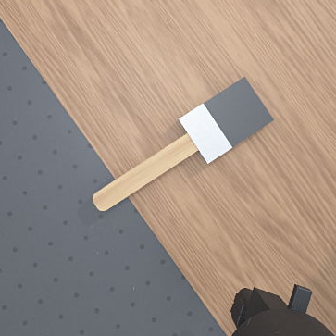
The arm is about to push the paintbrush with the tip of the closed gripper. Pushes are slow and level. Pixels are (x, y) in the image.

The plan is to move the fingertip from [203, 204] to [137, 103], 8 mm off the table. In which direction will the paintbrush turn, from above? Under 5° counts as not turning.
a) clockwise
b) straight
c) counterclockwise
a

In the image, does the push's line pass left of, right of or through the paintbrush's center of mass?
Left of it

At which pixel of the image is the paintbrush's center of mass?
[193, 140]

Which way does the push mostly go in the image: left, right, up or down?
up
